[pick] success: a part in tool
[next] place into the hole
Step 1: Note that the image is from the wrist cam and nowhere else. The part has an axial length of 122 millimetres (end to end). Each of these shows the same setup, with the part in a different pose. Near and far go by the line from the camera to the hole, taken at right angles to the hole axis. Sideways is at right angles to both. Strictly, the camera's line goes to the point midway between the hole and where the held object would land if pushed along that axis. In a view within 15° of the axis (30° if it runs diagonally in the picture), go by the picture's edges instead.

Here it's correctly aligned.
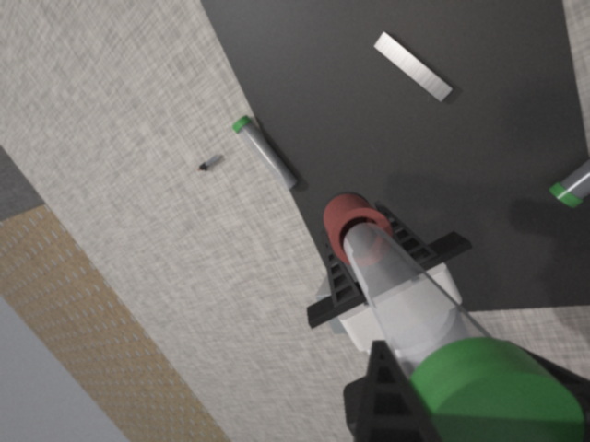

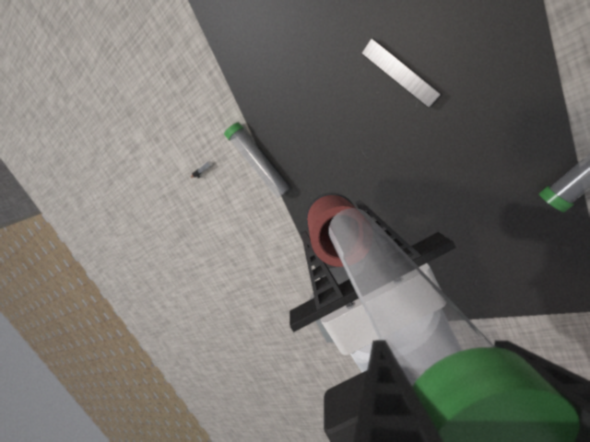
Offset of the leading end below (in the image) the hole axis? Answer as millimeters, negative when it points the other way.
-7

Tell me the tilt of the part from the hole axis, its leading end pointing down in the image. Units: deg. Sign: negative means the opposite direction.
-7

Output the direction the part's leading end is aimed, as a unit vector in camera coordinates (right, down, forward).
[-0.07, -0.32, 0.95]

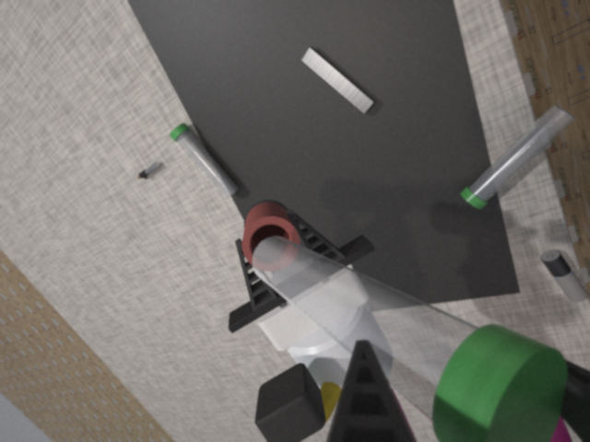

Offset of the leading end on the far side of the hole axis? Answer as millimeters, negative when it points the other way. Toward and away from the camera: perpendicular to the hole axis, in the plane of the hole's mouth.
-2

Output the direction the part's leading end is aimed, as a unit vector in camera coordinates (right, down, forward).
[-0.47, -0.16, 0.87]

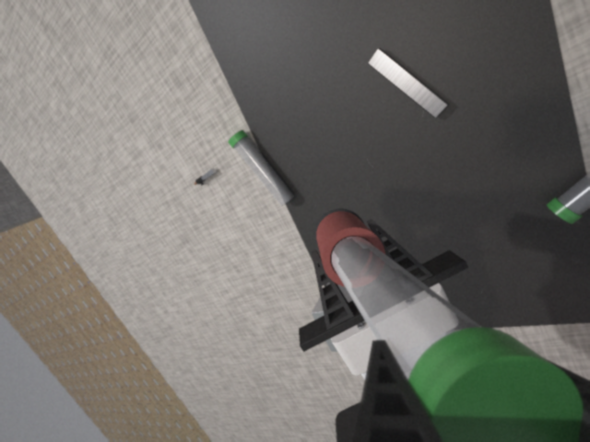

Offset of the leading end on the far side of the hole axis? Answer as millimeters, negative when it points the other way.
-2

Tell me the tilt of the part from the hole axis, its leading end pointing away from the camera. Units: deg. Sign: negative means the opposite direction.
+1

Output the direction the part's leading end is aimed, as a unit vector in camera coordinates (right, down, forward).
[-0.05, -0.15, 0.99]

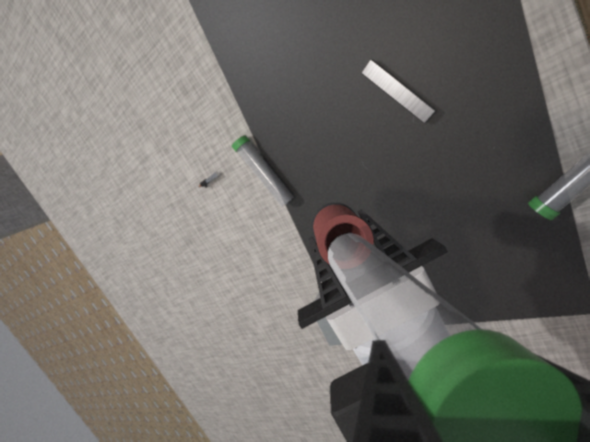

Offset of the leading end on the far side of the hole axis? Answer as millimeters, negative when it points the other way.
-1

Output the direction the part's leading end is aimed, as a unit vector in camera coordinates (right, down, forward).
[-0.07, -0.17, 0.98]

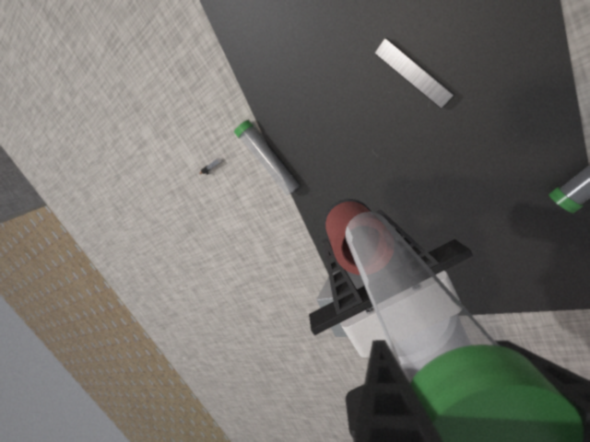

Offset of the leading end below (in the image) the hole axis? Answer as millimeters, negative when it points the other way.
-12

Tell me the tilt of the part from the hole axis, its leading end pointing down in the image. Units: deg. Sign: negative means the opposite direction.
-4

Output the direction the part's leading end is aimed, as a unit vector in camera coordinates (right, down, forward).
[0.01, -0.30, 0.95]

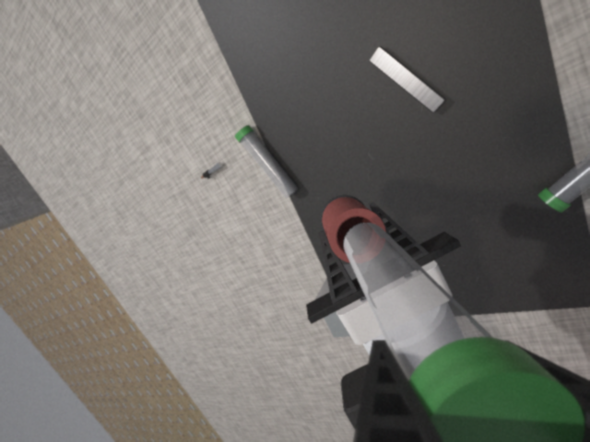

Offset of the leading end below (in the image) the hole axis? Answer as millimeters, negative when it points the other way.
-2

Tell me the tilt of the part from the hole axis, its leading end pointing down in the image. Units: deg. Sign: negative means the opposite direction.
-2

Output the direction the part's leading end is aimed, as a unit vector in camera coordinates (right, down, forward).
[0.01, -0.23, 0.97]
